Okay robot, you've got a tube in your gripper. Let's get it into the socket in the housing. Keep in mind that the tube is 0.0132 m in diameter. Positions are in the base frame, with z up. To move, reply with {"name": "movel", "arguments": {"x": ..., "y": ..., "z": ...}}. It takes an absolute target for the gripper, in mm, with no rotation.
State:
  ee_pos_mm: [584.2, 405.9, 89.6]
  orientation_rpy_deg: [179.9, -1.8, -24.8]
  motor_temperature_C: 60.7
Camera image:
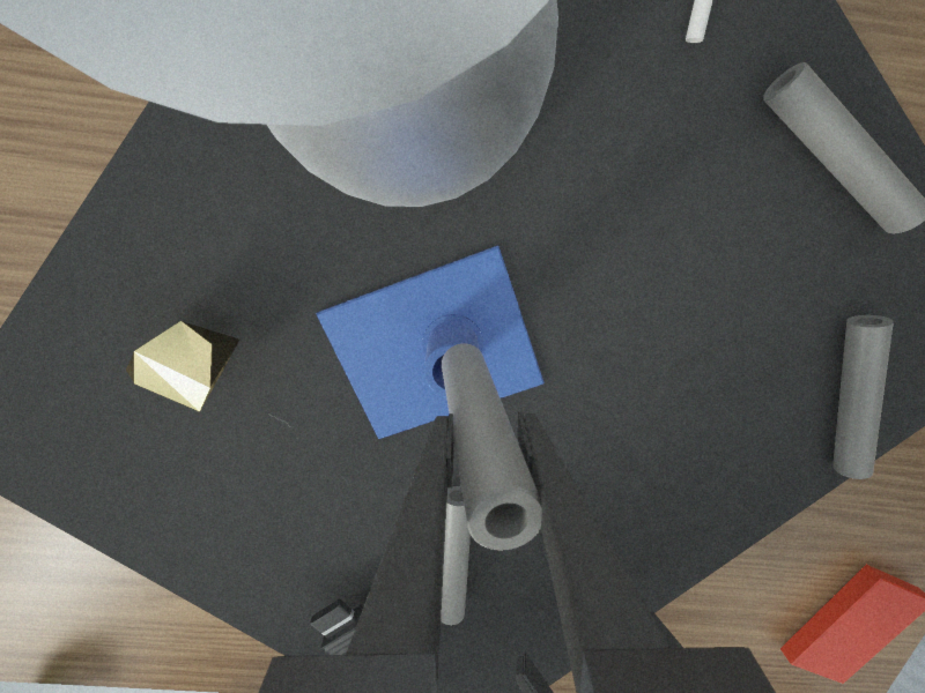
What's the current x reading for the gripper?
584.2
